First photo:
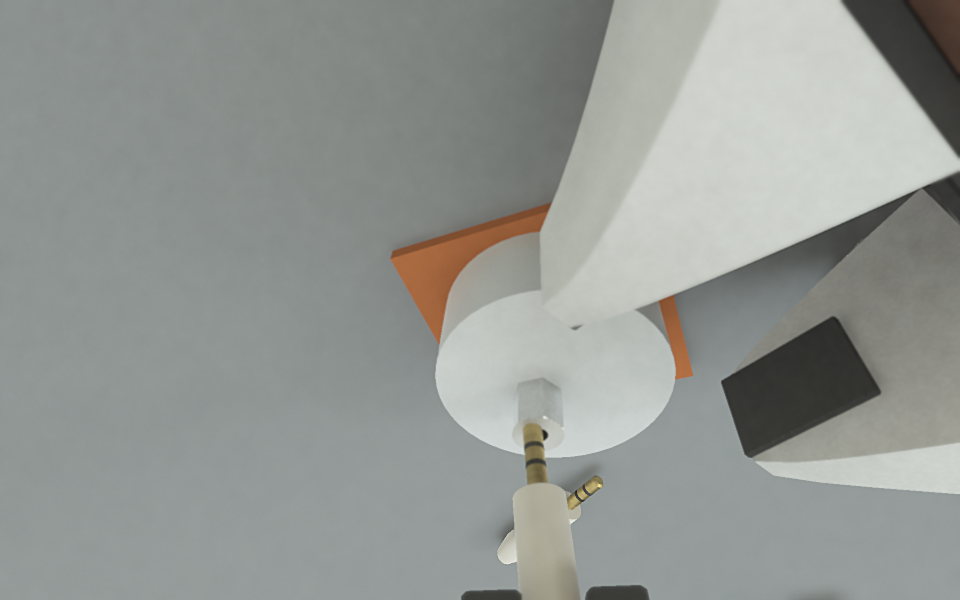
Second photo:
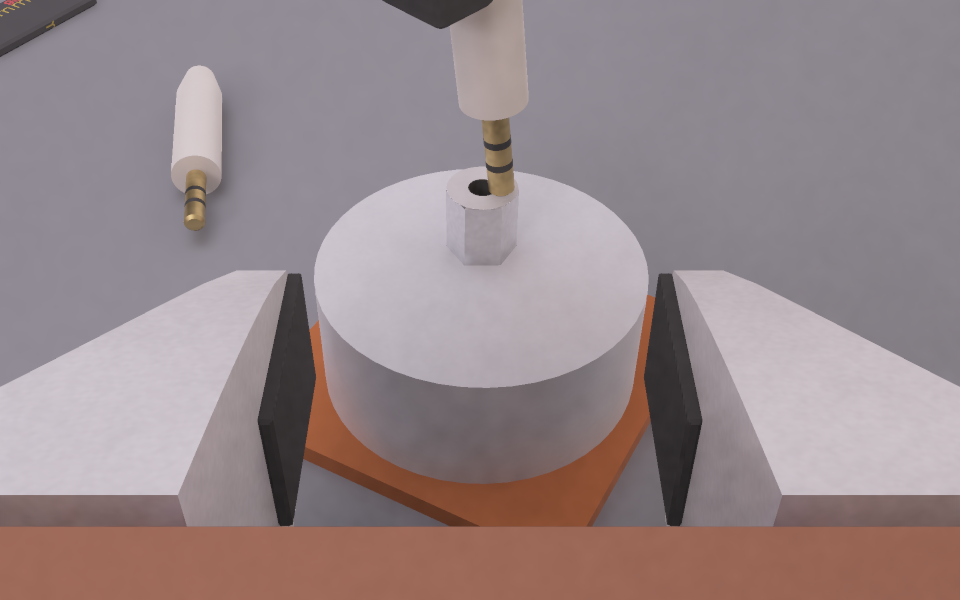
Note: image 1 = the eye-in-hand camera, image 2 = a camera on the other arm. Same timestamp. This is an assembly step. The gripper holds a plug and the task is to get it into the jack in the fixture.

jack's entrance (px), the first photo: [538, 435]
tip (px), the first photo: [531, 427]
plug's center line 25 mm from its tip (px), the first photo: [546, 564]
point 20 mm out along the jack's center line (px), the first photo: [539, 536]
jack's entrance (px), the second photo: [482, 187]
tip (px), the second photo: [501, 190]
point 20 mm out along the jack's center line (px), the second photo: [484, 53]
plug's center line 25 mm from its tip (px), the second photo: [486, 19]
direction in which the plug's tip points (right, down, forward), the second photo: [0.09, 0.73, 0.68]
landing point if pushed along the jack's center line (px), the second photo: [501, 192]
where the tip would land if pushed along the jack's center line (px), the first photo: [531, 425]
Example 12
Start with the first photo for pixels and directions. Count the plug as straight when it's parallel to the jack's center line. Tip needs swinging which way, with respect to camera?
Away from the camera.
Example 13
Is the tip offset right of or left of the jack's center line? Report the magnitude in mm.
left, 1.1 mm
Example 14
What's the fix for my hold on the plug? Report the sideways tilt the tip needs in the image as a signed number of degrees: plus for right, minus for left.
5°
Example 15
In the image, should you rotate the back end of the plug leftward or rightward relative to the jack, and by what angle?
Leftward, 5°
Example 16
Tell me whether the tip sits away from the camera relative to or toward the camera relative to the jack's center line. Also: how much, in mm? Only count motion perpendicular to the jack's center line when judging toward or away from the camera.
toward, 2.5 mm
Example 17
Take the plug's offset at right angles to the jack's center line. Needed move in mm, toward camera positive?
-2.5 mm
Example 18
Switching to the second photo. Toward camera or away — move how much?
1.0 mm away from the camera.
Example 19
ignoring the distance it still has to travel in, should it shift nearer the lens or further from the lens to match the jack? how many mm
further from the lens, 1.0 mm
